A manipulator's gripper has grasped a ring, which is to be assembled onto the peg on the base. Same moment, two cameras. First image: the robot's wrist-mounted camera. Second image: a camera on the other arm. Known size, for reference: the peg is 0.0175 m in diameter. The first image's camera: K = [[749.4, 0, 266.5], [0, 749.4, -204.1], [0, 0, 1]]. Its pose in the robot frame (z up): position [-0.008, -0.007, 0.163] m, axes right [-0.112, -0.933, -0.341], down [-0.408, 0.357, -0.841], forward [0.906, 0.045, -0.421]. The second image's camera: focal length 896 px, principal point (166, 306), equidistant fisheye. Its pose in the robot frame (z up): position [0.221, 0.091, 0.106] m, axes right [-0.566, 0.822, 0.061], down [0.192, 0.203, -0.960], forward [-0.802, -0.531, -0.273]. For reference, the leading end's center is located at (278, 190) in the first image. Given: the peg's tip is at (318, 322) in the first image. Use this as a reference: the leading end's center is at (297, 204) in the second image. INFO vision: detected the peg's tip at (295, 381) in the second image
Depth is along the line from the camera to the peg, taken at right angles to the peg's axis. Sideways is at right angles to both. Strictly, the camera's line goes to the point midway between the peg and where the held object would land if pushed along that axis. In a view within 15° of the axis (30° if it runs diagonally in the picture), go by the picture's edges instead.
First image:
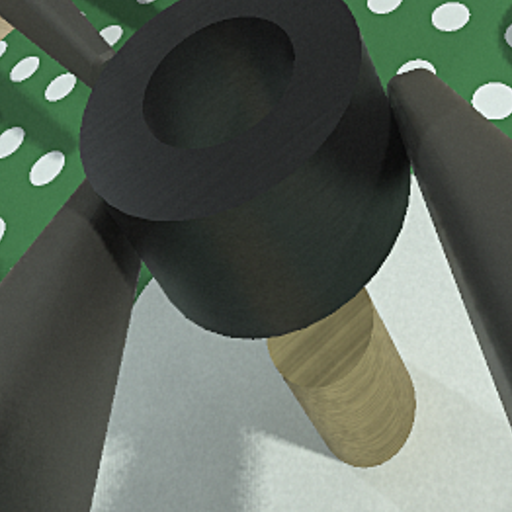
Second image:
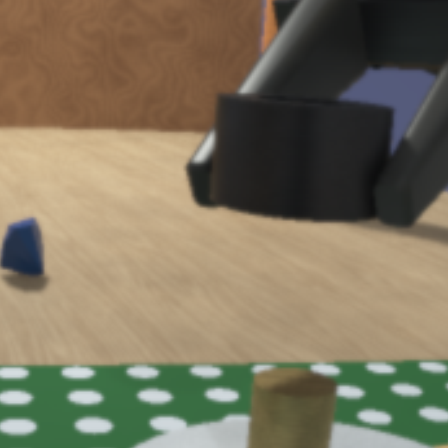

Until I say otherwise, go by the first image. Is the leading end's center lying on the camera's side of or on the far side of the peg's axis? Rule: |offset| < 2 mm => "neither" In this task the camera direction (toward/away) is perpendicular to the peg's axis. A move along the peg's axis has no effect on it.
Camera's side
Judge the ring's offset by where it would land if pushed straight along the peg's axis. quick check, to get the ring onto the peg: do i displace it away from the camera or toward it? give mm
away from the camera, 5 mm
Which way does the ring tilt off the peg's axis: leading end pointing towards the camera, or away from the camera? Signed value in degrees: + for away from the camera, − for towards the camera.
-1
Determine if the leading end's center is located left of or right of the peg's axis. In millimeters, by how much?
Right, 4 mm
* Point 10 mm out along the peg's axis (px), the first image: (298, 285)
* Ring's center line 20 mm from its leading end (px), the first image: (221, 83)
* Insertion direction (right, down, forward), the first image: [0.34, 0.84, 0.42]
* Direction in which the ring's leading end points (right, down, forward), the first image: [0.34, 0.85, 0.40]
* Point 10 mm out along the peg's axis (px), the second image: (301, 335)
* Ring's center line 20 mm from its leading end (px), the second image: (305, 106)
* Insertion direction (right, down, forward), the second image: [-0.06, 0.96, 0.27]
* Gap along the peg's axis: 35 mm
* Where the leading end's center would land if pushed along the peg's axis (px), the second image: (281, 370)
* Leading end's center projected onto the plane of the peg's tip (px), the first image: (357, 337)
